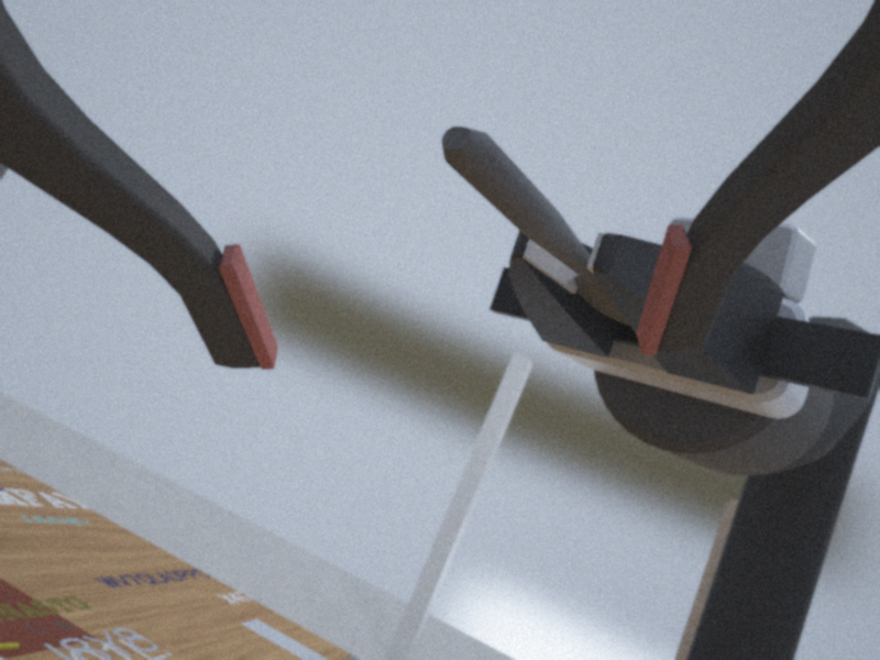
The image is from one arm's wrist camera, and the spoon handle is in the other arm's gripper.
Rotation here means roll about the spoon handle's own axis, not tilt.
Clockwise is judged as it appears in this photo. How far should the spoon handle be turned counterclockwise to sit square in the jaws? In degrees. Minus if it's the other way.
2

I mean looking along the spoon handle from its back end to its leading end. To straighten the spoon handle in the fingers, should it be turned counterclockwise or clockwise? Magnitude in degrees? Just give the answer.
2° clockwise

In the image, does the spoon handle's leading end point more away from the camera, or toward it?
toward

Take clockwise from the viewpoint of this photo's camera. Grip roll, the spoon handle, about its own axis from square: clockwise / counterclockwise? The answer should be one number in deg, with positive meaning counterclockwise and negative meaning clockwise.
-2
